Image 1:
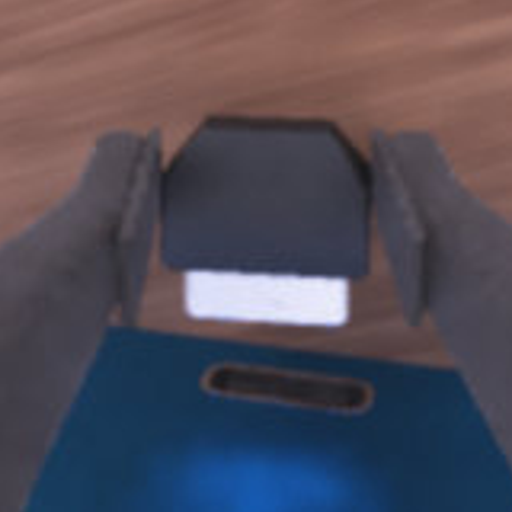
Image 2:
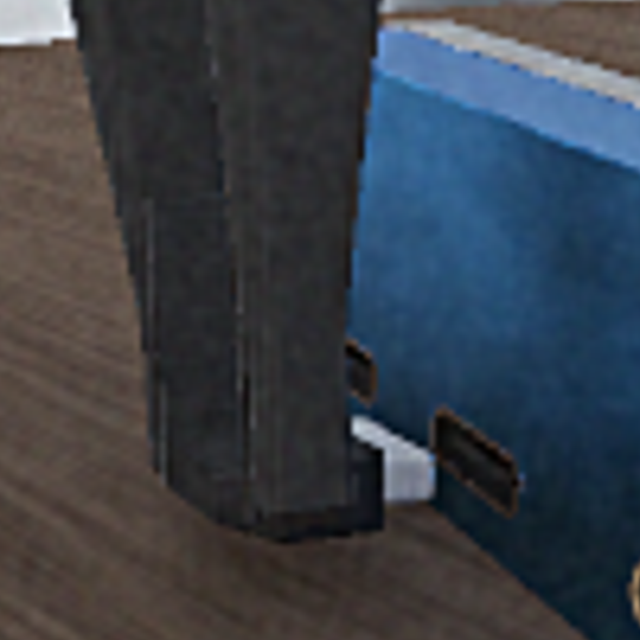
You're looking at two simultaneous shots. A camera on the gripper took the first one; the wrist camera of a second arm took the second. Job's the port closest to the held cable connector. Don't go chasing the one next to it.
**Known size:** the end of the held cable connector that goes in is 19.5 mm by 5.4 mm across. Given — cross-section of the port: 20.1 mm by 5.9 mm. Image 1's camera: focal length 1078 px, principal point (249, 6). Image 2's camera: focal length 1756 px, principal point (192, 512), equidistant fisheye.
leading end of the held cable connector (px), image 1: (266, 311)
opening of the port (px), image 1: (286, 387)
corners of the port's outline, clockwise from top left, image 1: (216, 365), (369, 385), (362, 411), (203, 389)
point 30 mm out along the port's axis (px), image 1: (288, 160)
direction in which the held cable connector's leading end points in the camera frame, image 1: [0.00, 0.98, 0.19]
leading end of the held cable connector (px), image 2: (395, 457)
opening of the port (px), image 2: (474, 459)
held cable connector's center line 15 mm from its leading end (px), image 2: (269, 472)
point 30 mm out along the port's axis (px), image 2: (229, 489)
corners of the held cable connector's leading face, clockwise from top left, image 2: (359, 415), (434, 454), (434, 502), (359, 460)
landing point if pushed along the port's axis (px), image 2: (484, 447)
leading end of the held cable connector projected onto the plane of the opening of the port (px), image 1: (266, 394)
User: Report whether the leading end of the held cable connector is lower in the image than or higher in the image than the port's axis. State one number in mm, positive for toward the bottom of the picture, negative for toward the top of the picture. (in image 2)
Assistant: -1
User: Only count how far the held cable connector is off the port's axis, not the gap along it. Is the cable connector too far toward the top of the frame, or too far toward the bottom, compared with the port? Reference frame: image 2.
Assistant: Too far toward the top
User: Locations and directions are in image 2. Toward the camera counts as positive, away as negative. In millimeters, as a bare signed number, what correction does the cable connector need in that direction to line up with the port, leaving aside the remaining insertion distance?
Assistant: -3
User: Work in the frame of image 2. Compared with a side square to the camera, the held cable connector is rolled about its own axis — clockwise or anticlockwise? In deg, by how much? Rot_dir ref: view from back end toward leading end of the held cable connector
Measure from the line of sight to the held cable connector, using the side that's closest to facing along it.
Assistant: 16° clockwise
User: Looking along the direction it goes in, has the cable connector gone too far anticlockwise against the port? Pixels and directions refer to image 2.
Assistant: Yes
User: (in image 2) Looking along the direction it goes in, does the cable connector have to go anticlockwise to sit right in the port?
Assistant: No
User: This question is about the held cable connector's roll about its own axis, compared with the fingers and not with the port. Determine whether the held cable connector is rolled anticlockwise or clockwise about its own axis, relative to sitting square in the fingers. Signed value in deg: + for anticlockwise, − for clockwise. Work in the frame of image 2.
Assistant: -7
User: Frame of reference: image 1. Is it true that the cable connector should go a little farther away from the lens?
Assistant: Yes
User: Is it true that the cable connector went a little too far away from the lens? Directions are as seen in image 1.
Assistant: No
